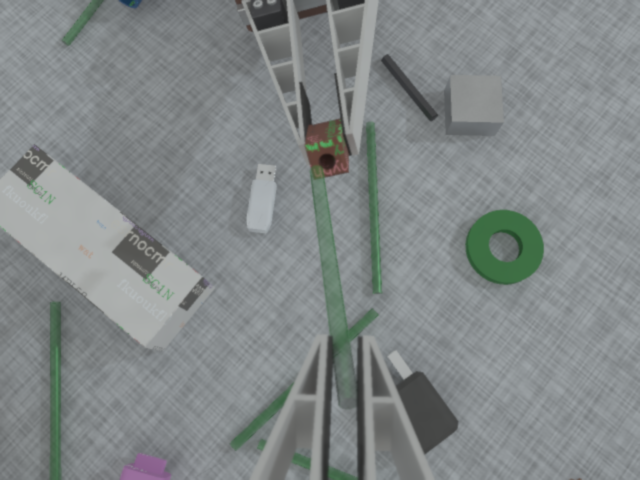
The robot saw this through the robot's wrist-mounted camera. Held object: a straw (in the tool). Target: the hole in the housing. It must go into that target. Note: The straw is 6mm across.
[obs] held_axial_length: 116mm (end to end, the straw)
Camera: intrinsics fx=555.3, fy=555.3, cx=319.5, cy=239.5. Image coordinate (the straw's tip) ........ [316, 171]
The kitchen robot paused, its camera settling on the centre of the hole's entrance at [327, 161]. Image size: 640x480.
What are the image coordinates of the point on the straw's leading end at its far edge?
[315, 176]
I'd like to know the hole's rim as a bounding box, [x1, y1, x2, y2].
[318, 153, 336, 169]
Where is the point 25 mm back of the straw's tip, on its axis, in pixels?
[321, 206]
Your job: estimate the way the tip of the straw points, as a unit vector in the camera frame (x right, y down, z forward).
[-0.08, -0.66, 0.75]
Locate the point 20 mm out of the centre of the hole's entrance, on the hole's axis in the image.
[325, 179]
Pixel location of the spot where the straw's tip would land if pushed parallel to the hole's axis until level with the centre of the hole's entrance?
[317, 161]
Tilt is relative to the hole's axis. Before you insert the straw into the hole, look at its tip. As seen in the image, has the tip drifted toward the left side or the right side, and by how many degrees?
The left side, 9 degrees
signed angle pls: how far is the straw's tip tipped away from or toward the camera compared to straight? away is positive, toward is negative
-11°
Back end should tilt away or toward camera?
toward
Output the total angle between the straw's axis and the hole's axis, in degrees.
14
